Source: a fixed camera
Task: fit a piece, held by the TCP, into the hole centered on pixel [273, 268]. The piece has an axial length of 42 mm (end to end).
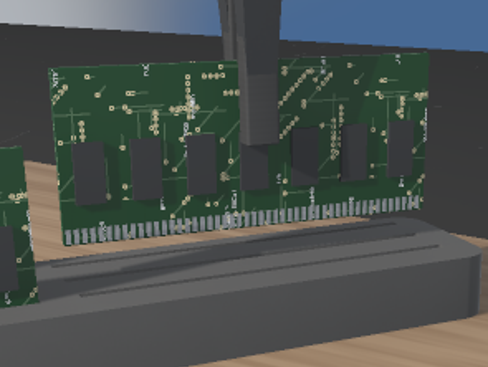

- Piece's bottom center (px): [254, 225]
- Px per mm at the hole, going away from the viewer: 1.2
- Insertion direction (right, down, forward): [-0.02, 0.92, 0.40]
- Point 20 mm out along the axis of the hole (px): [272, 191]
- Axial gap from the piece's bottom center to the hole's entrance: 8.3 mm
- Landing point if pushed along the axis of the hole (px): [255, 256]
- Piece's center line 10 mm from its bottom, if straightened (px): [253, 187]

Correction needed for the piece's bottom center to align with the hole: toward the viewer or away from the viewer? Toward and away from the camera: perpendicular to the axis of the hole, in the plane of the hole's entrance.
Toward

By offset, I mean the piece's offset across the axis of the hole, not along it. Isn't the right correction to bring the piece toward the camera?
Yes

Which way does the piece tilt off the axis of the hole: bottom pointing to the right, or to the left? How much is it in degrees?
1° left
